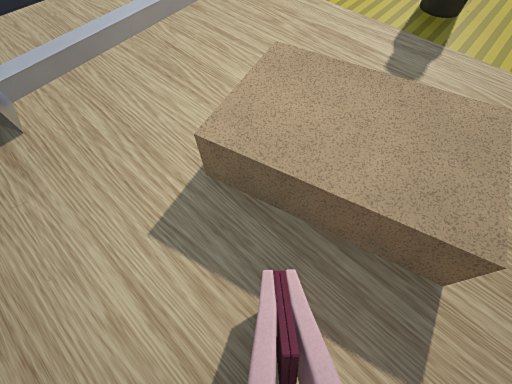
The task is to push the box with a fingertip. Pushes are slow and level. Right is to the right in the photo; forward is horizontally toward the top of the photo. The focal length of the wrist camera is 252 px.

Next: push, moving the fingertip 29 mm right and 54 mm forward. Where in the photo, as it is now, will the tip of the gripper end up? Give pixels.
[327, 183]

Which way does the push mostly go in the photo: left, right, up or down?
up

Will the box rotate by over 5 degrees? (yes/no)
no
